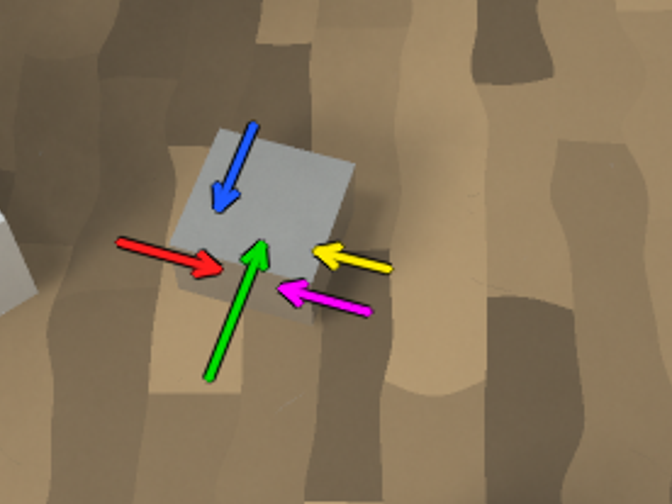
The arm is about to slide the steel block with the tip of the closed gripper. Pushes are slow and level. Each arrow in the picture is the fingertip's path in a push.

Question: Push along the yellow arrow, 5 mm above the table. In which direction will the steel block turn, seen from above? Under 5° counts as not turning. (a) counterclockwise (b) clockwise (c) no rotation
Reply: c
